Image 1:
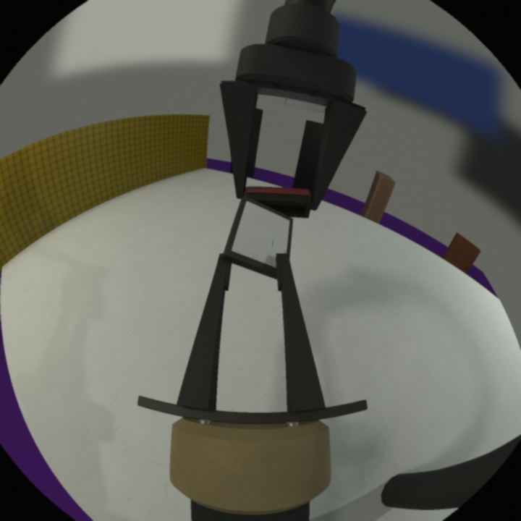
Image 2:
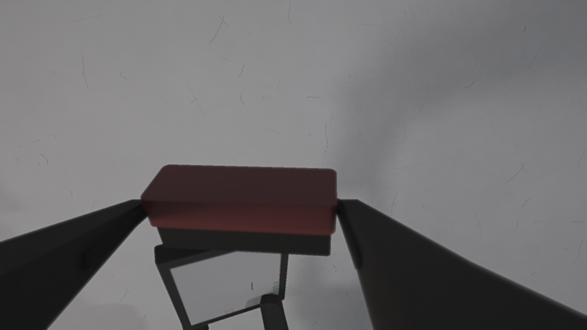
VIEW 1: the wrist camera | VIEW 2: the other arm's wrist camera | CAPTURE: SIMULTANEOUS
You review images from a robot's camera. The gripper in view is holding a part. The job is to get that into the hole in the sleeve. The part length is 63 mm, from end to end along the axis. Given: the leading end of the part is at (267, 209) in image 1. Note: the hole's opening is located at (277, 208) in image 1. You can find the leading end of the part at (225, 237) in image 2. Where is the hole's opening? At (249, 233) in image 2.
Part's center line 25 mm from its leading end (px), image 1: (263, 230)
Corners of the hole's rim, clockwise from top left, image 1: (249, 203), (306, 206), (305, 214), (249, 212)
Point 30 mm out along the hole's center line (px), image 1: (278, 229)
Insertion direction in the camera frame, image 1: [0.05, -0.78, 0.63]
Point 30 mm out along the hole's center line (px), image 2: (257, 283)
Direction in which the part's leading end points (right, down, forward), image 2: [0.06, -0.72, -0.69]
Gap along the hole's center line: 3 mm
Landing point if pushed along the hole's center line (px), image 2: (224, 232)
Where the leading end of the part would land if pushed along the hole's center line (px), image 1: (267, 208)
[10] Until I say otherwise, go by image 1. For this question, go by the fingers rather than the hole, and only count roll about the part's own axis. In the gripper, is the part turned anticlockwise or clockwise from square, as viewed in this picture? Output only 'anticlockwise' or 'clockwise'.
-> clockwise
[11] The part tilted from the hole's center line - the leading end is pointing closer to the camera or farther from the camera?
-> Closer
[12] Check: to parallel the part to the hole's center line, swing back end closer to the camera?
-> Yes
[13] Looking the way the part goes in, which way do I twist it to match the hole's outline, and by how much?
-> Counterclockwise, 26°
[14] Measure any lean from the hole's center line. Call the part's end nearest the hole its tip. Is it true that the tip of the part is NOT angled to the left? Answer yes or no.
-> yes
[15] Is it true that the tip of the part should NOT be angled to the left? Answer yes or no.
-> no
